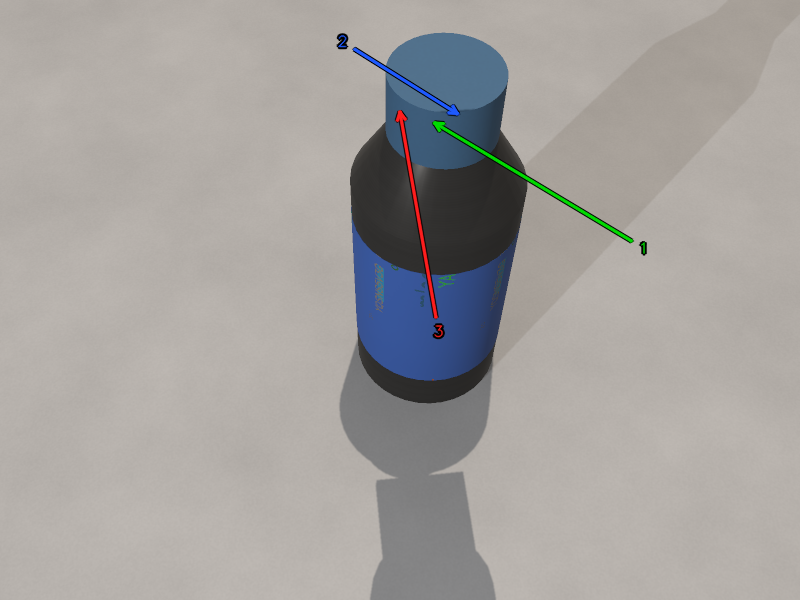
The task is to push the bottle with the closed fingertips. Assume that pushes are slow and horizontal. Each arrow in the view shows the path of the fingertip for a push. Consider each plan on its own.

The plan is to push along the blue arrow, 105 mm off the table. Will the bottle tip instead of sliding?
Yes.

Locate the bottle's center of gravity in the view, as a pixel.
(433, 251)

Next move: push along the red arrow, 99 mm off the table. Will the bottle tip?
Yes.
